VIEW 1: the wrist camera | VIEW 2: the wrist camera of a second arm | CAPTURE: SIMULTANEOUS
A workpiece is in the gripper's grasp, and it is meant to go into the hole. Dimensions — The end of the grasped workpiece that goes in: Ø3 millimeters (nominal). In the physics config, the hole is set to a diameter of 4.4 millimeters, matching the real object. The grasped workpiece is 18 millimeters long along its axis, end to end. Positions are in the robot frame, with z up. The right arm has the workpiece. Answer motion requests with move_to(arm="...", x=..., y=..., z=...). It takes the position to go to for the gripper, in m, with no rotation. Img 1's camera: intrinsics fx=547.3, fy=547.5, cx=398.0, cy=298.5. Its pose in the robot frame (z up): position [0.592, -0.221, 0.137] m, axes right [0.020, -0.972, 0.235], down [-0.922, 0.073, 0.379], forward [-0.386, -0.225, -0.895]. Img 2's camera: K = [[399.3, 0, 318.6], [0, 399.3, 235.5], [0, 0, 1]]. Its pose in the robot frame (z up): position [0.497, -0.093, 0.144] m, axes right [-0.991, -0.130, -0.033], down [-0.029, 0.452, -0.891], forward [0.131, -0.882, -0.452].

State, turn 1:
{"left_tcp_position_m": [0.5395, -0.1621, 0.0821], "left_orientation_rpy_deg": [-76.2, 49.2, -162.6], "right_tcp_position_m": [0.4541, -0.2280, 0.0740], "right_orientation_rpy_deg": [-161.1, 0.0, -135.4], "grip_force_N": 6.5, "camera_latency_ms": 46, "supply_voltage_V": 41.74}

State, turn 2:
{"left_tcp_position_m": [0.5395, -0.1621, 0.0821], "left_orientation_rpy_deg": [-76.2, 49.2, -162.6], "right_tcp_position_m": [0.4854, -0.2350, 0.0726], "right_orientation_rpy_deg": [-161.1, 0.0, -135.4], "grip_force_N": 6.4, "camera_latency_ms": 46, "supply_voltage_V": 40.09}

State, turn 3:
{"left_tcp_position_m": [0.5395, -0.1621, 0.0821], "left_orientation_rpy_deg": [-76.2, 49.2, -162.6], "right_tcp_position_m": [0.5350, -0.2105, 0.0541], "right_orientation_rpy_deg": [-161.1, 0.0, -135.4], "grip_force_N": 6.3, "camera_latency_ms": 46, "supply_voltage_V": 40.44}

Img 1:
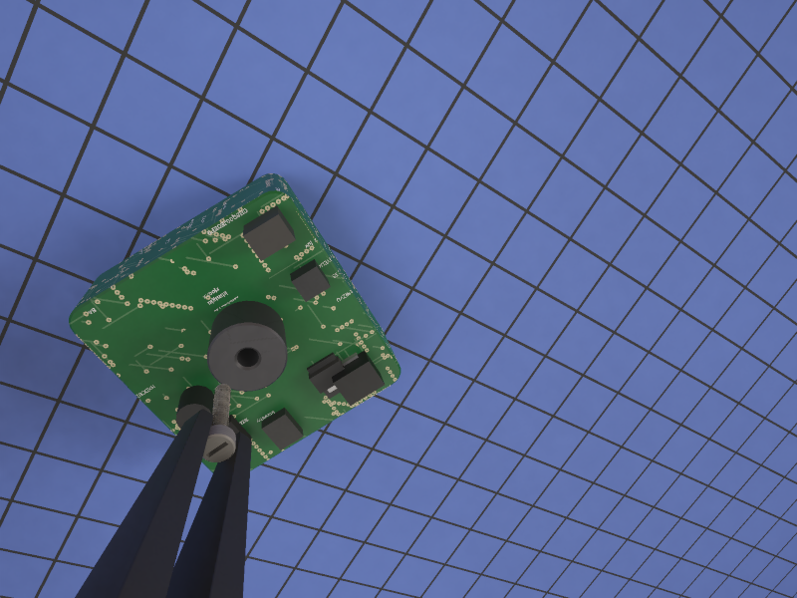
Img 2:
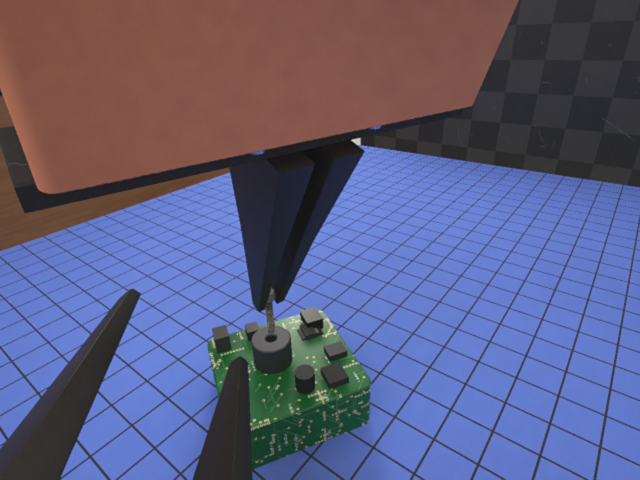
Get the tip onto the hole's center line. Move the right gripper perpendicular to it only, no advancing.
move_to(arm="right", x=0.5372, y=-0.2153, z=0.0541)
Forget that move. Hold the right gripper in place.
move_to(arm="right", x=0.5350, y=-0.2105, z=0.0541)
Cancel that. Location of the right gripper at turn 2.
[0.4854, -0.2350, 0.0726]
